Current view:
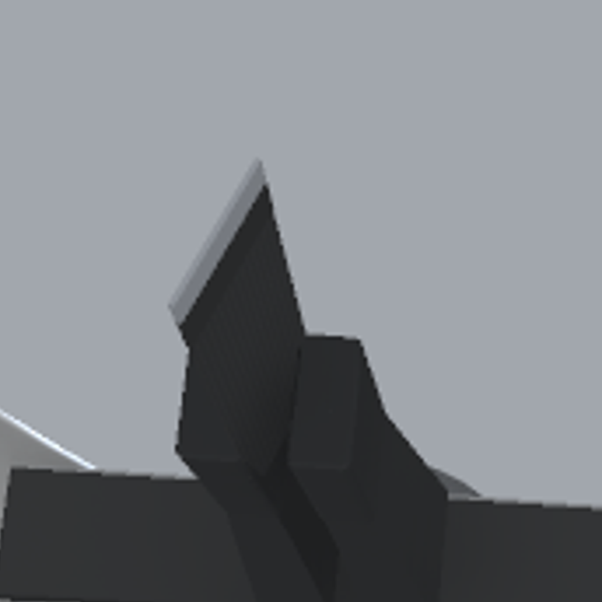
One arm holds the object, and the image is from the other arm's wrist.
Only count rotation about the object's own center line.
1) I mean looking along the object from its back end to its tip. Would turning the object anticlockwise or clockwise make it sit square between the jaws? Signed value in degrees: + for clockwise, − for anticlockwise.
19
